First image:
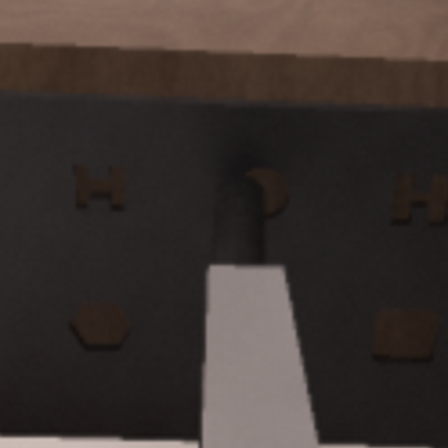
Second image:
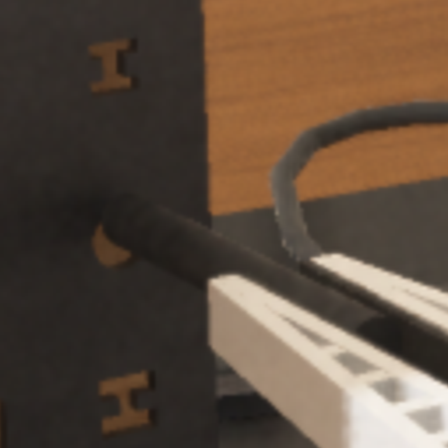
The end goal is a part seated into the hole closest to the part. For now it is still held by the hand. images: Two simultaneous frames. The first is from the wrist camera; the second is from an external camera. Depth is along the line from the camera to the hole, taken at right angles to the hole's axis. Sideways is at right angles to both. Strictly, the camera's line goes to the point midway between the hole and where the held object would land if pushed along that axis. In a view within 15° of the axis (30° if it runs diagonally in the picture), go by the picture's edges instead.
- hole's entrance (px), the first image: [261, 194]
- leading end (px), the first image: [240, 197]
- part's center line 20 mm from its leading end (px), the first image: [238, 264]
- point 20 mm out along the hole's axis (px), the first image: [265, 260]
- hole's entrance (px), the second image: [121, 239]
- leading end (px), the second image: [126, 219]
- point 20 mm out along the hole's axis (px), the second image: [197, 281]
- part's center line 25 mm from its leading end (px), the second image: [222, 268]
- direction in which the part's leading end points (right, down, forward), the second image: [-0.52, -0.31, 0.80]
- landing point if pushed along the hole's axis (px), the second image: [121, 216]
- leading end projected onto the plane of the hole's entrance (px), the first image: [239, 193]

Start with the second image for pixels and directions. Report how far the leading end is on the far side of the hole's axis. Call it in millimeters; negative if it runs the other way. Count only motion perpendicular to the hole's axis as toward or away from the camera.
-2

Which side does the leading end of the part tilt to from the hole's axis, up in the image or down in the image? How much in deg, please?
down, 1 degree

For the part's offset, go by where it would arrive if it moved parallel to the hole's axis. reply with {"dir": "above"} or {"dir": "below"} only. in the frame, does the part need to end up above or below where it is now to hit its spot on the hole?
{"dir": "below"}

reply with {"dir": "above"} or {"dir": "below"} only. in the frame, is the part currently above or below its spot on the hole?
{"dir": "above"}
